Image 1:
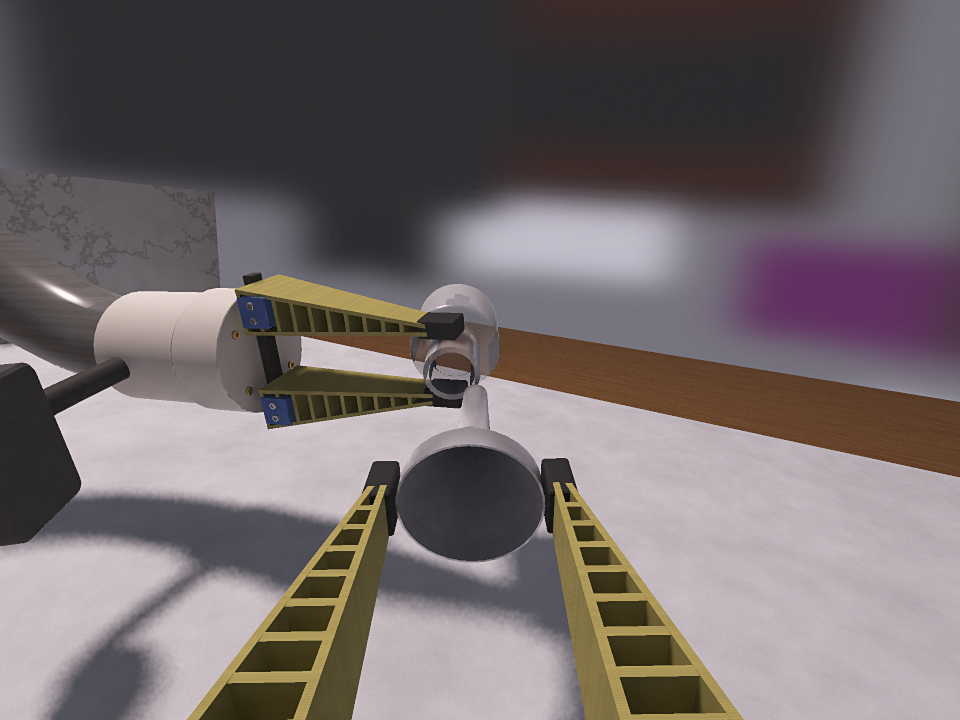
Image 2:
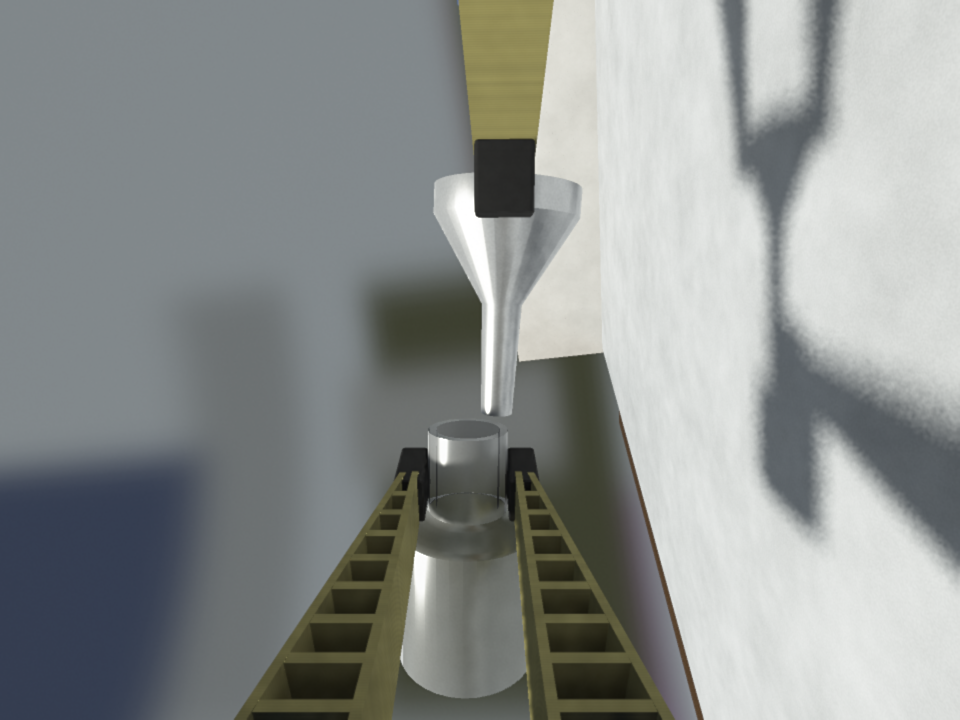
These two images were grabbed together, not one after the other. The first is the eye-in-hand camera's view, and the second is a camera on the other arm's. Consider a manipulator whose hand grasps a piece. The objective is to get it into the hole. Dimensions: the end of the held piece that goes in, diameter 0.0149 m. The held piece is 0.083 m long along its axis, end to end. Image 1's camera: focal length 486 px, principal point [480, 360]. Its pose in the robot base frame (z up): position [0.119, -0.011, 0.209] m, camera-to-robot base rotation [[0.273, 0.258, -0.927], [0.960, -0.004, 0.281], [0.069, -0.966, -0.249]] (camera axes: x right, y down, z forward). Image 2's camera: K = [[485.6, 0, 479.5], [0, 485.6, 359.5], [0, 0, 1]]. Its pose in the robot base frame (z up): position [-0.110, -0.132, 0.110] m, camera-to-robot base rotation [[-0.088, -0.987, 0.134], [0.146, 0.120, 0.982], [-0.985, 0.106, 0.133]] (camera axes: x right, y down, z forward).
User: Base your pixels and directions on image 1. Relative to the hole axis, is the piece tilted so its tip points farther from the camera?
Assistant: No
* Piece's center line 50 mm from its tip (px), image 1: [472, 452]

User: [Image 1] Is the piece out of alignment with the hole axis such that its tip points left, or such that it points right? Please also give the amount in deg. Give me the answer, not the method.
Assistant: Right, 1 degree

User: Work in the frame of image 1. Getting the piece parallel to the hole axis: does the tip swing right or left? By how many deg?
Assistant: Left, 1 degree
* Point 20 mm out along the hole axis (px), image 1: [449, 391]
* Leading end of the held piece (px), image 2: [496, 412]
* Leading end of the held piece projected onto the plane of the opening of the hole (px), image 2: [496, 420]
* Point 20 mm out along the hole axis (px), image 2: [468, 374]
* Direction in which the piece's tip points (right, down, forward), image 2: [-0.04, 0.99, 0.16]
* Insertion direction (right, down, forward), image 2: [-0.01, 0.99, 0.14]

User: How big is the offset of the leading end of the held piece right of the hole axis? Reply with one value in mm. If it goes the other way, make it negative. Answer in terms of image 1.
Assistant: 13

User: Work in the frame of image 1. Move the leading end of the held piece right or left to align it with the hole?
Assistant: Left

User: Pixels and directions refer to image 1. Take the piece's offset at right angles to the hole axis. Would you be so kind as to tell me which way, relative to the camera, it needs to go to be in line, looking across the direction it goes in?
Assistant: Toward the camera

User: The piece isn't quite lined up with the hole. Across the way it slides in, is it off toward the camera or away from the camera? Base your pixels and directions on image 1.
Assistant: away
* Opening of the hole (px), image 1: [451, 373]
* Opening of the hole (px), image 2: [468, 428]
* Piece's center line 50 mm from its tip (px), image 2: [503, 281]
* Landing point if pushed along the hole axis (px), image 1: [475, 391]
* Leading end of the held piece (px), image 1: [475, 394]
